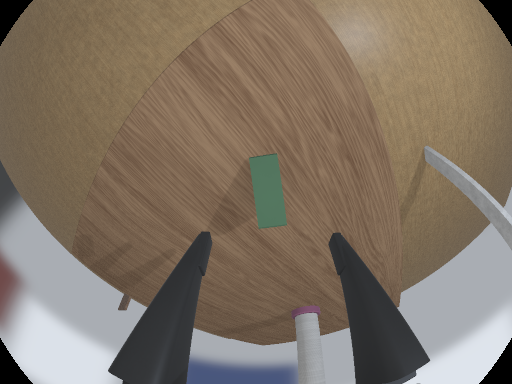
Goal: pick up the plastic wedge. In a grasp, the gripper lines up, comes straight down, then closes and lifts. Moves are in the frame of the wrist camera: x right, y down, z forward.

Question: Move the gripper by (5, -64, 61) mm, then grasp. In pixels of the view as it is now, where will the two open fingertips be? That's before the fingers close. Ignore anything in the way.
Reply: (229, 160) and (311, 162)

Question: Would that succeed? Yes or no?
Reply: No
